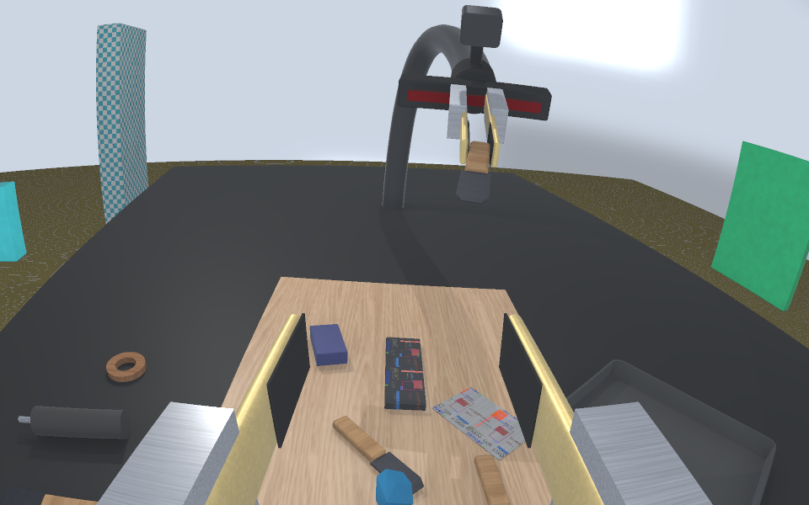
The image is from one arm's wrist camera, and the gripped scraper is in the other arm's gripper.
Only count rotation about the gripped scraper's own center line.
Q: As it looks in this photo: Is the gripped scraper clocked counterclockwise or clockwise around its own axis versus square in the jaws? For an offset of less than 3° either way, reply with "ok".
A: ok
